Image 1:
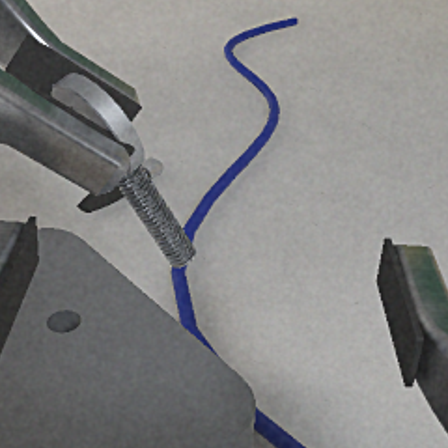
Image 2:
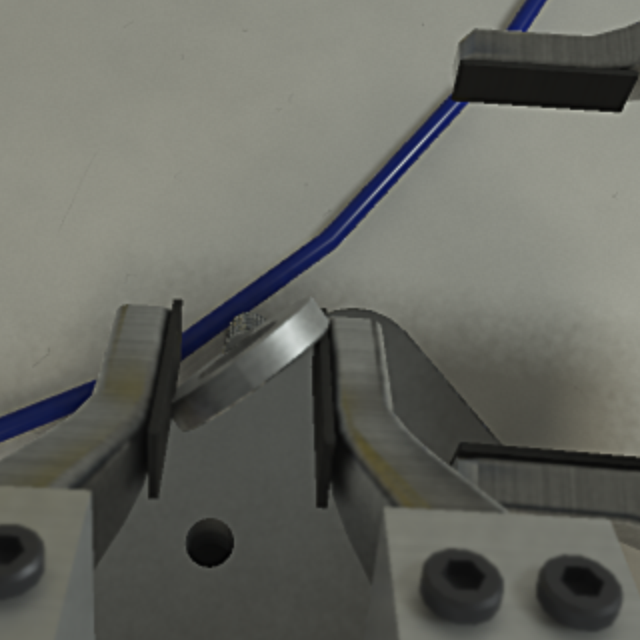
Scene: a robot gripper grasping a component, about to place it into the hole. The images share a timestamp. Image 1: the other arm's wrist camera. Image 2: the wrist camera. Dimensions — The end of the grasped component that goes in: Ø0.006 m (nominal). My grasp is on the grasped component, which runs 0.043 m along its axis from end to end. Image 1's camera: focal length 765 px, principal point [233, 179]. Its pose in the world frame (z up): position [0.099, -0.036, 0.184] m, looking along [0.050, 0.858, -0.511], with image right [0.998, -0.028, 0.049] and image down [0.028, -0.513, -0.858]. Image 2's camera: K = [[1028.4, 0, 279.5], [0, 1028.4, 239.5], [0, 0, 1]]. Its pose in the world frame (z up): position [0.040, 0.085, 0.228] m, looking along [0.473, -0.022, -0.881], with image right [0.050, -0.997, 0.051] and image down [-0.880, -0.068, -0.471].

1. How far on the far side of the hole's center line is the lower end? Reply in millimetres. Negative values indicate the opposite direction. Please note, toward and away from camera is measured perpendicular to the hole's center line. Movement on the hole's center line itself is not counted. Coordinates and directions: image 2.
25
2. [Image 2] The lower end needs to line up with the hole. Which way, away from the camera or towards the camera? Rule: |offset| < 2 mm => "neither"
Towards
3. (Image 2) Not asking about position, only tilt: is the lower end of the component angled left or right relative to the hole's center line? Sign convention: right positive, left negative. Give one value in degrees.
1.4
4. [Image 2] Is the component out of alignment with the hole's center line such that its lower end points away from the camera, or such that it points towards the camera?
Away
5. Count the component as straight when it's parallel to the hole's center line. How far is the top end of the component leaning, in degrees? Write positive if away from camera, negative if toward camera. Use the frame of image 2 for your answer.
-29.0°
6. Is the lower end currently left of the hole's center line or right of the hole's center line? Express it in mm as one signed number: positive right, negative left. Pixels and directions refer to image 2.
5
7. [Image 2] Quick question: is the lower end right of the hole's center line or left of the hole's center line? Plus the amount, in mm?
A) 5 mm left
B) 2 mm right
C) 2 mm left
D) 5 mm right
D
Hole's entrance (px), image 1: [64, 321]
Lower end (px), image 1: [183, 258]
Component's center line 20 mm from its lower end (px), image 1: [132, 180]
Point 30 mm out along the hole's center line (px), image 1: [54, 202]
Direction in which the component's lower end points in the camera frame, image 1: [0.44, 0.76, 0.47]
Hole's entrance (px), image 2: [209, 542]
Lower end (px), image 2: [249, 332]
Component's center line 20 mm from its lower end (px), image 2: [247, 349]
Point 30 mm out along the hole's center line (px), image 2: [207, 490]
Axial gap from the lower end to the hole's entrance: 20 mm
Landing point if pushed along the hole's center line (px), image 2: [246, 382]
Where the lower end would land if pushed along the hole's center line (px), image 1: [182, 335]
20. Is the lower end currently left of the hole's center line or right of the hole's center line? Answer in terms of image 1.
Right
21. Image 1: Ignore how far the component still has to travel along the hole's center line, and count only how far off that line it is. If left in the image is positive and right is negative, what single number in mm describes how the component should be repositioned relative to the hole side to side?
+25 mm
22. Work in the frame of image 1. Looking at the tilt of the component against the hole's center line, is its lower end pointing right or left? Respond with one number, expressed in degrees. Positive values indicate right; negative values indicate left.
28.8
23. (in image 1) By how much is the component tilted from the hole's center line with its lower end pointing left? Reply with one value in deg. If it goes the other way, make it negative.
-28.8
